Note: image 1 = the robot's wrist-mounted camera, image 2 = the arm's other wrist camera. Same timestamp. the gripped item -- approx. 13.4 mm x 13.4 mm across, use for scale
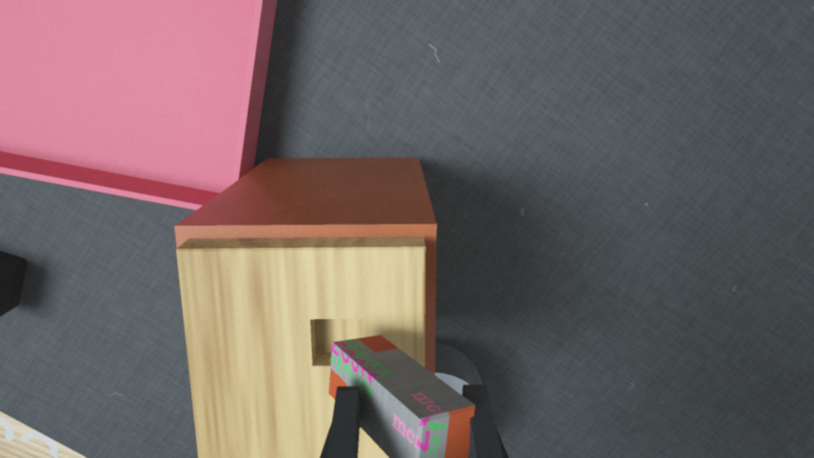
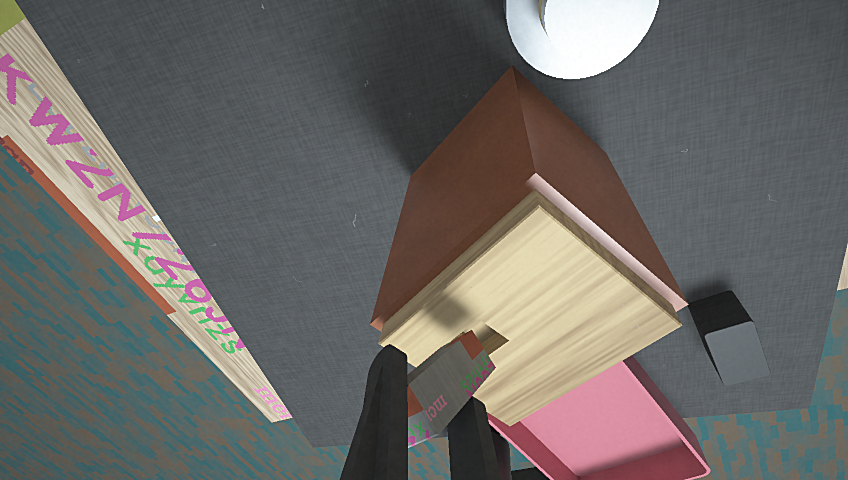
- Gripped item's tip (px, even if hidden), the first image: (353, 362)
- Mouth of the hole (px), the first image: (336, 342)
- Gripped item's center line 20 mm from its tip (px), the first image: (395, 399)
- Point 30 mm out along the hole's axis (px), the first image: (323, 405)
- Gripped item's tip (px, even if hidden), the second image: (468, 356)
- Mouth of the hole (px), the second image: (480, 340)
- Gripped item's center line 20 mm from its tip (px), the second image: (439, 384)
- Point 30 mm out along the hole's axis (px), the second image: (480, 418)
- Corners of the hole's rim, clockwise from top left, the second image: (451, 340), (478, 319), (509, 340), (481, 360)
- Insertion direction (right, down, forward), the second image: [0.10, -0.56, 0.83]
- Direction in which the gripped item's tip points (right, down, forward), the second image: [0.48, -0.18, 0.86]
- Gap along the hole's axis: 10.6 mm
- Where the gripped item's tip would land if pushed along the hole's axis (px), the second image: (468, 332)
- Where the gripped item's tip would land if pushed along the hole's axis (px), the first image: (356, 343)

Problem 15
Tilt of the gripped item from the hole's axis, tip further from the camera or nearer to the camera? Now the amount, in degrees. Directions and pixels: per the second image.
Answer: 22 degrees further

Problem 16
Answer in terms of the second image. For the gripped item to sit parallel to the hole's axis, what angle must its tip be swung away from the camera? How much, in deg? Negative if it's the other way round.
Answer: -22

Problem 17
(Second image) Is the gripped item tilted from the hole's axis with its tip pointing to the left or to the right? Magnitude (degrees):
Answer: 23 degrees right

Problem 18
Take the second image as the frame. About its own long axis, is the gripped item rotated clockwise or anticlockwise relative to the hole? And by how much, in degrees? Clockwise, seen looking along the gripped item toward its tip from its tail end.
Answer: 7 degrees clockwise

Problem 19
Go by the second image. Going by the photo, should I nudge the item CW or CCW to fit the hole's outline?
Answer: Nudge it 7° CCW.

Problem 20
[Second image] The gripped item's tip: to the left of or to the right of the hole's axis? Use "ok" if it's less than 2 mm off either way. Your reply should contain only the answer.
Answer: Left

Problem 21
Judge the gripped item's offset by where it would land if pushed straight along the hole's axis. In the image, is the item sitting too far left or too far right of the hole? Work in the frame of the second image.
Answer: Left

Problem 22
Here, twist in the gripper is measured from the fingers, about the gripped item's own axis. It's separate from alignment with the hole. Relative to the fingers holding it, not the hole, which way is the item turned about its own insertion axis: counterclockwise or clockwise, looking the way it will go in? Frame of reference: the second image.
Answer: Clockwise

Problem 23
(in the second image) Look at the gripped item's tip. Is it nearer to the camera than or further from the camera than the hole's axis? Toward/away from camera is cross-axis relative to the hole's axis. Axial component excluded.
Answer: Nearer

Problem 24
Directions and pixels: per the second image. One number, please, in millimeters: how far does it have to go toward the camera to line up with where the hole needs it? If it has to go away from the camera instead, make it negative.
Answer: -3.7 mm
